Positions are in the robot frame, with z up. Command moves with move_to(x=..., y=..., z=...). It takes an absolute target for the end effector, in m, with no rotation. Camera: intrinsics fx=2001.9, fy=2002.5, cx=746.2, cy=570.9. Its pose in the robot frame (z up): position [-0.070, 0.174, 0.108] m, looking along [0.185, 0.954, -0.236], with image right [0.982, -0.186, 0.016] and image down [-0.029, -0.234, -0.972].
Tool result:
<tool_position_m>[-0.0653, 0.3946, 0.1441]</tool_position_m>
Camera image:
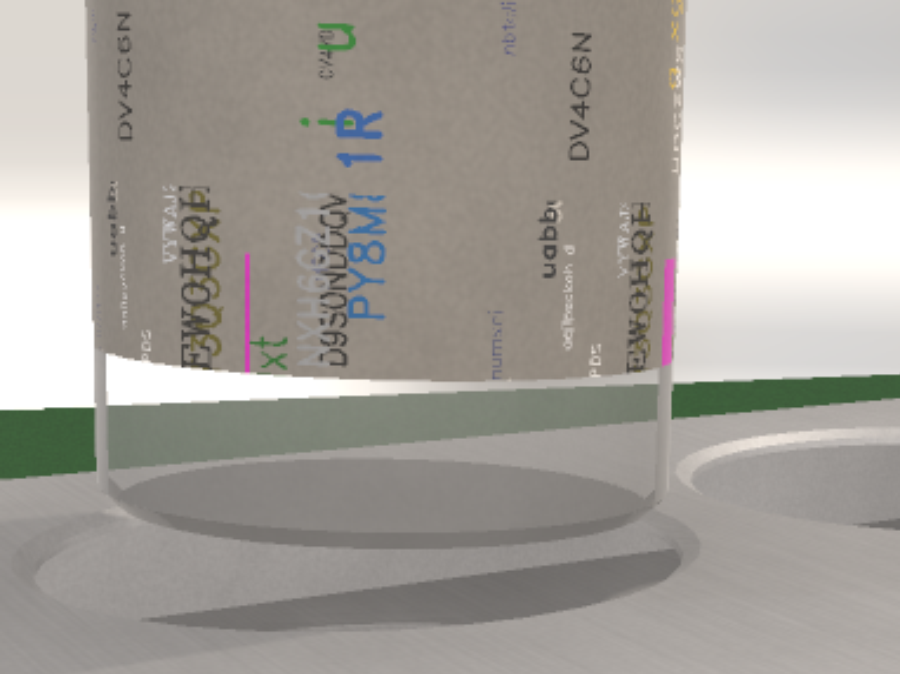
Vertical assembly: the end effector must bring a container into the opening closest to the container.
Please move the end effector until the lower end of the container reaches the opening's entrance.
move_to(x=-0.0679, y=0.3943, z=0.1392)
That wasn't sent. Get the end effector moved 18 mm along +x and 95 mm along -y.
move_to(x=-0.0473, y=0.2996, z=0.1441)
